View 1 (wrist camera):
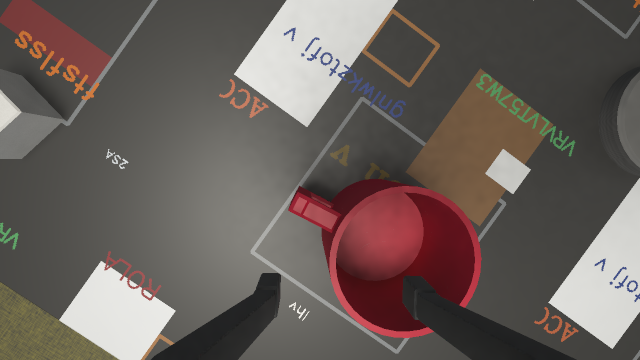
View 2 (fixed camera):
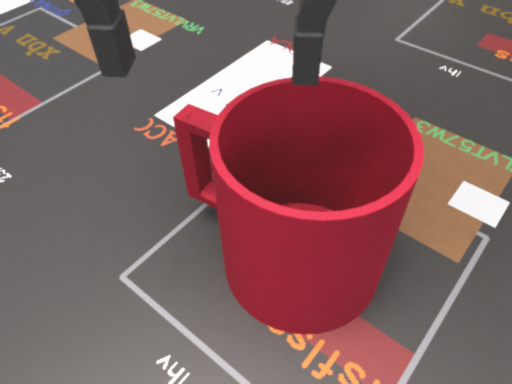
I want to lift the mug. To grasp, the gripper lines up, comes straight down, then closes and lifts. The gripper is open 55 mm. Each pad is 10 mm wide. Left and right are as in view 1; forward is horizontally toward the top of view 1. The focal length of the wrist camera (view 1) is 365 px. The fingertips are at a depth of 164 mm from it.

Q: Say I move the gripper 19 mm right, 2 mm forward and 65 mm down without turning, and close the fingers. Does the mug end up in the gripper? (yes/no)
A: yes

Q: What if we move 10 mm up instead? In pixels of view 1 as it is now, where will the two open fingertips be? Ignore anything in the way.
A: (279, 295) and (409, 297)

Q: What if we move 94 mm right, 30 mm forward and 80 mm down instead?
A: (428, 200) and (508, 202)

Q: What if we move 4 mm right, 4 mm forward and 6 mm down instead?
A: (291, 274) and (408, 276)

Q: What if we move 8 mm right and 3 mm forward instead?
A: (299, 279) and (420, 282)
